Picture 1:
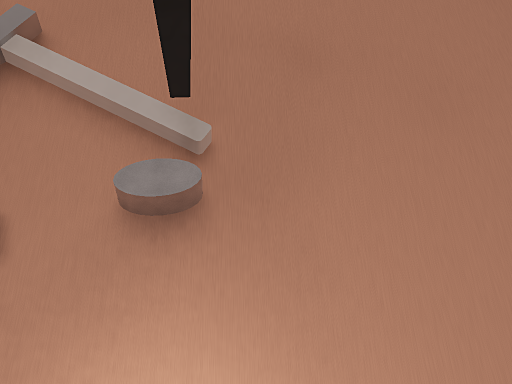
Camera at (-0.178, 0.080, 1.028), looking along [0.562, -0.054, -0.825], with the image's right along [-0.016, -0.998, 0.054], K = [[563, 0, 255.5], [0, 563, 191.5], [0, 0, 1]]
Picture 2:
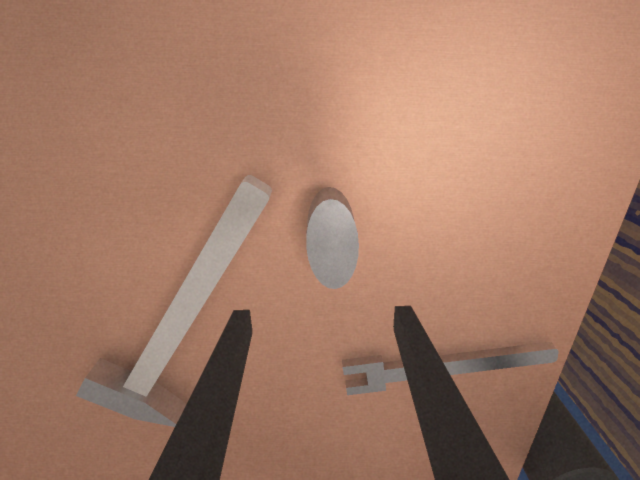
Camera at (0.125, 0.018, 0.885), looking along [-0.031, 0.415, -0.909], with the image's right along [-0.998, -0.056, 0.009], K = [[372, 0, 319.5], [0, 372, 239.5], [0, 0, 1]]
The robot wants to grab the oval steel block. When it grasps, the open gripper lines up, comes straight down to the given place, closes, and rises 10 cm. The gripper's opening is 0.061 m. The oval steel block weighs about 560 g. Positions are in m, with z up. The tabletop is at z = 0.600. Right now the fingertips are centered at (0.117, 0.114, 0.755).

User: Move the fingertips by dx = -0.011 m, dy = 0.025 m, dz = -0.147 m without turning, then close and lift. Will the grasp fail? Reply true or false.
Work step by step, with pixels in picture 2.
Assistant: Open fingertips: (294, 235) and (369, 233)
Their height above the table: 0.008 m
Way in: clear.
The fingers overlap it by 0.023 m from their tips.
Width at the pads: 0.039 m
Once gripped, the pads press on it head-on.
Weight: about 560 g
Center of mass: (331, 238), 0.001 m horizontally from the middle of where it's gripped
The pads can hold that.
Answer: false
